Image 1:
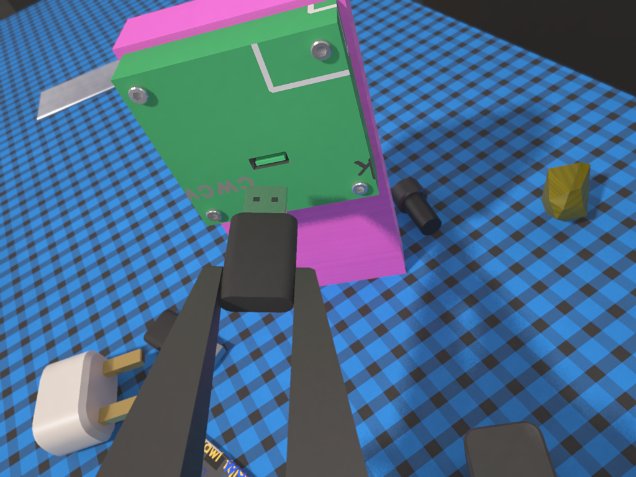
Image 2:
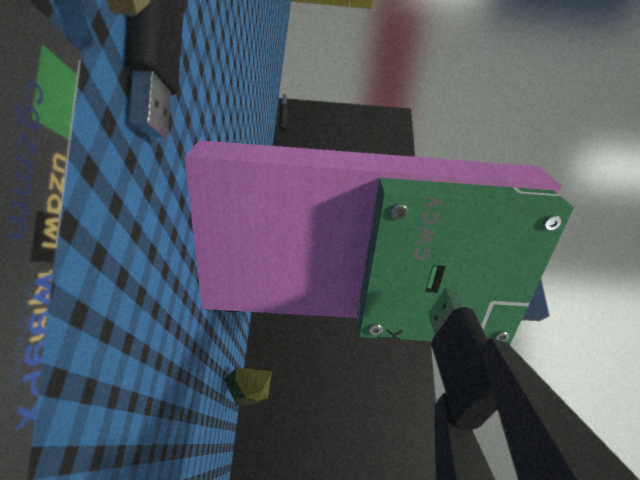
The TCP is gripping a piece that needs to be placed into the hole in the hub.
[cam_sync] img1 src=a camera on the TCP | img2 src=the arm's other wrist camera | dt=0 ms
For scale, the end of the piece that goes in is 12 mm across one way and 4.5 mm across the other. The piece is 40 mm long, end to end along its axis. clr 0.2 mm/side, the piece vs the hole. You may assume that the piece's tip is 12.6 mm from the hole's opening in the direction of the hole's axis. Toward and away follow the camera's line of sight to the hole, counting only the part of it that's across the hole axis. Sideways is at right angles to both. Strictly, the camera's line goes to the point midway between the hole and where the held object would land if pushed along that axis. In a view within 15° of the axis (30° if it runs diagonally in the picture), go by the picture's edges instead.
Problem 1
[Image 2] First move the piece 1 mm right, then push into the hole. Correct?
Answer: No. Turn the piece 16° counterclockwise, as seen from its tail end. Then make that move, and slide it straight in.
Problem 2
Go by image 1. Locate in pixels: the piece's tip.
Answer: (267, 190)
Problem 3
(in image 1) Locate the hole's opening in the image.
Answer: (269, 160)
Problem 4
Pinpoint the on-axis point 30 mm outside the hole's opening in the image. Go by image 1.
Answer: (261, 233)
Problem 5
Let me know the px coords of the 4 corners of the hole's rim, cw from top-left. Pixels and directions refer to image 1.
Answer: (248, 159), (285, 151), (290, 162), (253, 170)
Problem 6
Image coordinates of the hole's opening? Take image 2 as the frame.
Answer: (435, 279)
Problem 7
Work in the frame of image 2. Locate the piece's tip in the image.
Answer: (441, 302)
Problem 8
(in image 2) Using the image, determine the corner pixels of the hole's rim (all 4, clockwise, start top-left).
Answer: (432, 265), (445, 265), (437, 293), (424, 292)
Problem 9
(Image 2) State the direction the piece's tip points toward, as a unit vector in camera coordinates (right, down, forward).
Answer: [0.00, -0.53, 0.85]
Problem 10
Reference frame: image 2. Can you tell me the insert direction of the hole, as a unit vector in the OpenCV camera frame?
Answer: [0.00, -0.53, 0.85]
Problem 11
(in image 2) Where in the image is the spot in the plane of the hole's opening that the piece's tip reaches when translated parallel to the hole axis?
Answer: (432, 279)
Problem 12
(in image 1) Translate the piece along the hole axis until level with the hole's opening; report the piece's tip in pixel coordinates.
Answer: (270, 162)
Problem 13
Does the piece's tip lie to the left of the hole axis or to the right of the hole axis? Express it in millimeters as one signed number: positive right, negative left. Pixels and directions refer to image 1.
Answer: 0
